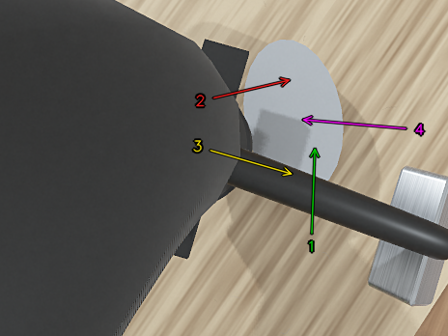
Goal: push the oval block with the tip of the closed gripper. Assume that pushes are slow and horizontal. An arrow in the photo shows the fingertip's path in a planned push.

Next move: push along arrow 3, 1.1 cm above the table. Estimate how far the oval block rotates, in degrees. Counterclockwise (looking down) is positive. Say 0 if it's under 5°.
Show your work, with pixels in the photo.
The push goes from [210, 150] to [291, 173].
In the photo, it goes mostly right.
The center of mass is at [292, 118].
The push's line passes below the center of mass.
Pushing right, below the center of mass, turns it counterclockwise.
Answer: 38
